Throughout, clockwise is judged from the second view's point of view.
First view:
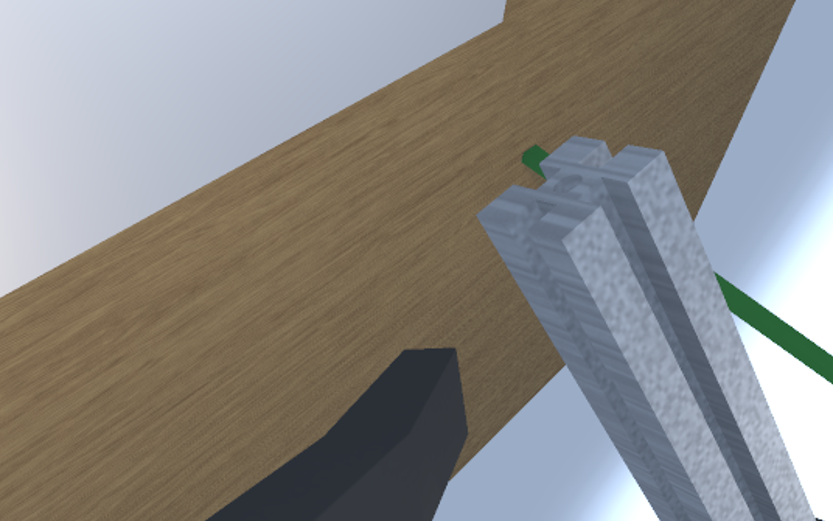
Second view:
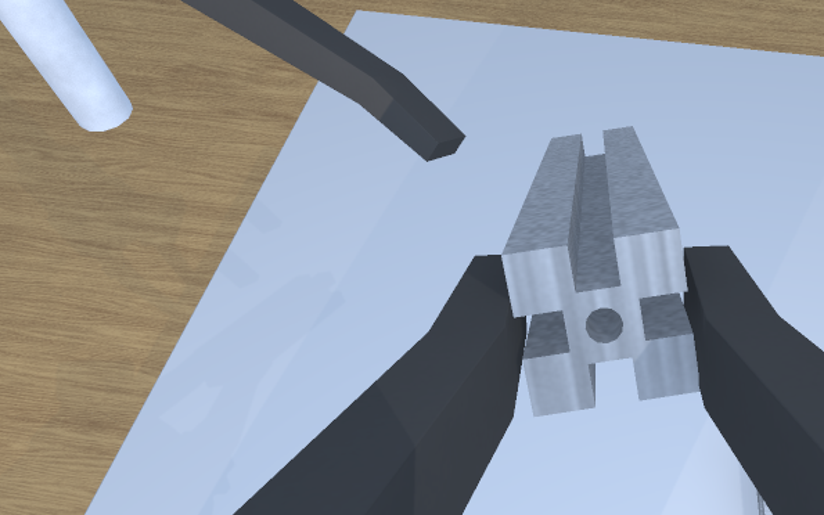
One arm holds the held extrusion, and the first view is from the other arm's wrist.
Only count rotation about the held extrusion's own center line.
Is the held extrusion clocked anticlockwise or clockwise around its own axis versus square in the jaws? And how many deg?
Anticlockwise, 7°
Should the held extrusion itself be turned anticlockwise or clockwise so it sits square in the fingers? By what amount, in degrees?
Clockwise, 7°
